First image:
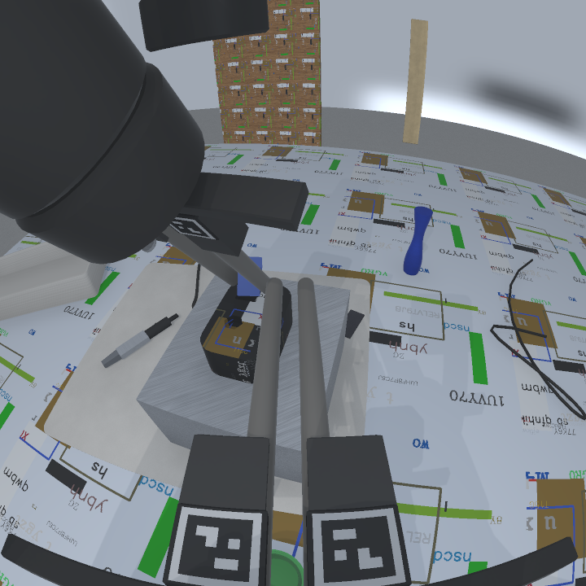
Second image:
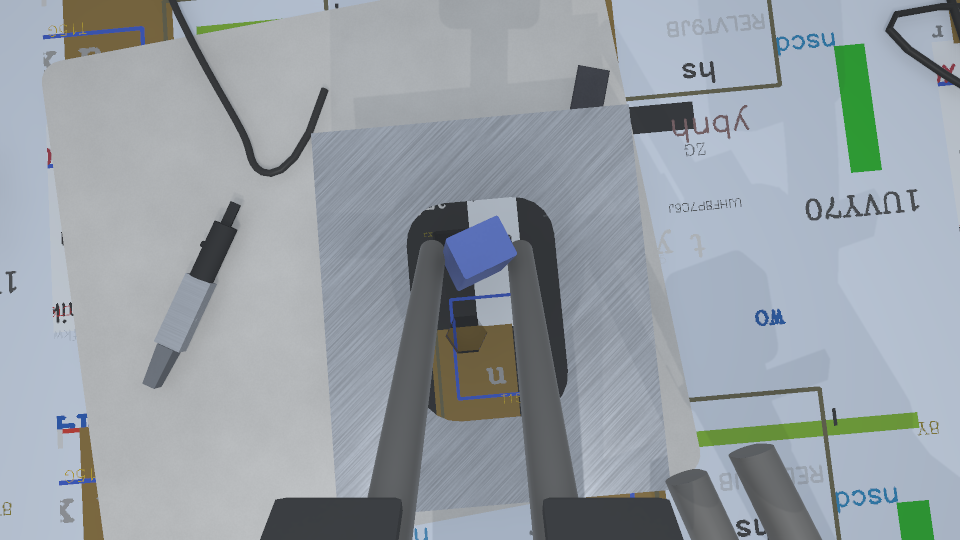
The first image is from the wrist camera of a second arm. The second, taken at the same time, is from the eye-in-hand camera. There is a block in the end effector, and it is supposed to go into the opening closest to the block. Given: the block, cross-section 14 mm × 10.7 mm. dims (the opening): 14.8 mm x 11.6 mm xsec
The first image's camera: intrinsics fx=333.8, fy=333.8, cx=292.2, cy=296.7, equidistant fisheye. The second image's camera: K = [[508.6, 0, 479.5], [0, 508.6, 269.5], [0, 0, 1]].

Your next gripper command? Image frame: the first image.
Tilt the block's back end 10° left, pivoting on its tip. Twist it 21° clockwise, as seen from its back end. Shift the block 0.001 m left and 0.007 m farther from the camera. Then slide it straight in.

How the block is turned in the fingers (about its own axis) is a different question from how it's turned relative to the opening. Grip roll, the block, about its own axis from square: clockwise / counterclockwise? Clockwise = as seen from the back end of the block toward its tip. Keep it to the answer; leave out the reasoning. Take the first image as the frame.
Counterclockwise
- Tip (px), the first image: x=248, y=290
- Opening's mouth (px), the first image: x=248, y=294
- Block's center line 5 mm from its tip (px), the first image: x=248, y=284
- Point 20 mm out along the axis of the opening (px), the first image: x=244, y=270
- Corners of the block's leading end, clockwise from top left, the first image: x=237, y=284, x=259, y=285, x=259, y=296, x=237, y=295
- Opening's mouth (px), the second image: x=458, y=248
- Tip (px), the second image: x=471, y=263
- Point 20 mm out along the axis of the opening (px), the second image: x=454, y=240
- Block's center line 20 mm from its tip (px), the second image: x=480, y=248
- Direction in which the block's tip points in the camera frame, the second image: [-0.12, 0.17, 0.98]
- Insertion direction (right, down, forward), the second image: [0.01, 0.06, 1.00]
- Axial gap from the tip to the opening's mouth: 0.009 m
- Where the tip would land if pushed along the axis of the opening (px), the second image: x=472, y=265
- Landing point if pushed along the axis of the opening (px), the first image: x=250, y=301
